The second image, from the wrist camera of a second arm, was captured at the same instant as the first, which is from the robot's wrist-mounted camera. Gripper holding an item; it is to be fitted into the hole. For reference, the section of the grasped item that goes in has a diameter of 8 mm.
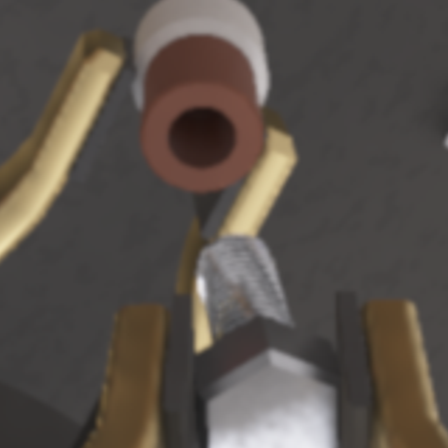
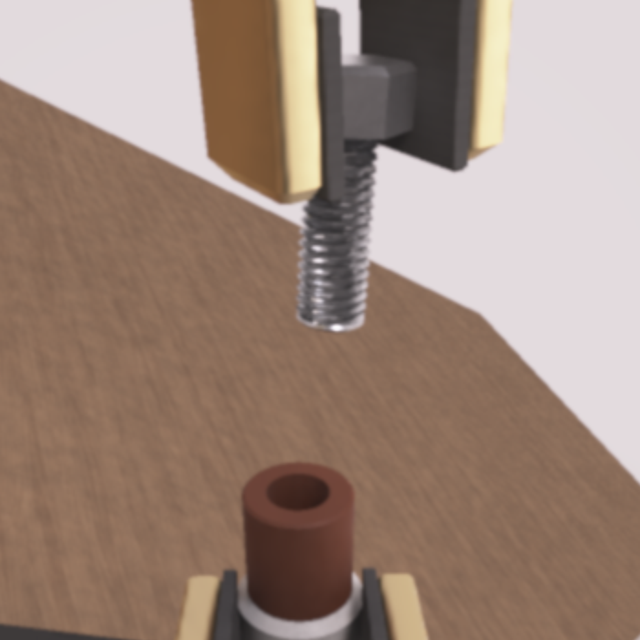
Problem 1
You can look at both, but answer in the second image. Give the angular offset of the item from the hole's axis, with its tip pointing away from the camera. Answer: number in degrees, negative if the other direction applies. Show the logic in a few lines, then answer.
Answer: If it were straight, the item would be seen about 66° from end-on
It's seen about 69° from end-on
Its back end leans 69 - 66 = 3° farther from the camera, so its tip points closer to the camera
Answer: -3
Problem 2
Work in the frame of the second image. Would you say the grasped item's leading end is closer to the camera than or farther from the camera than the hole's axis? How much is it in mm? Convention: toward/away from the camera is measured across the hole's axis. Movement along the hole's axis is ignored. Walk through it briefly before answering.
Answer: The second image: tip at (329, 320), hole at (298, 491)
The first image: tip at (234, 264), hole at (202, 137)
Let g be the gap along the axis, d the offset away from the second image's camera, and s the offset to the right in the second image
s ≈ 4.0 mm
In the second image it looks 19.6 mm out along the axis: 0.82 g + 0.58 d - 0.01 s = 19.6
In the first image it looks 13.3 mm out along the axis: 0.42 g - 0.78 d + 0.46 s = 13.3
Solving: g = 24.9 mm, d = -1.3 mm
Answer: Closer, 1.3 mm
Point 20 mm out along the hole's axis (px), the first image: (205, 217)
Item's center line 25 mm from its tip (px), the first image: (268, 406)
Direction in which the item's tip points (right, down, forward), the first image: [-0.13, -0.37, 0.92]
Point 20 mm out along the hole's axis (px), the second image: (295, 354)
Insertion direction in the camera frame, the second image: [0.03, 0.86, 0.51]
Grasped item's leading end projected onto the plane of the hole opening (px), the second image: (329, 496)
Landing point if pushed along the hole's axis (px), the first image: (226, 159)
